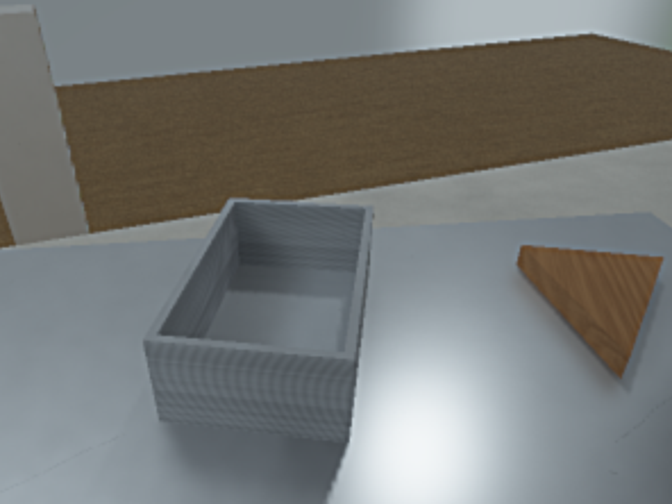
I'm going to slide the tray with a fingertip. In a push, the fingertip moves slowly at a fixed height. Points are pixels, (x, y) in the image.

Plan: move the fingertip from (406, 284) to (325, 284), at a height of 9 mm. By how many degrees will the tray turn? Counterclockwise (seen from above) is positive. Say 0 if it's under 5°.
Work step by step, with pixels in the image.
In the image, it goes mostly left.
The center of mass is at (279, 309). Projected to the push's height, it's at (280, 321).
The push's line passes above the center of mass.
Pushing left, above the center of mass, turns it counterclockwise.
Answer: 20
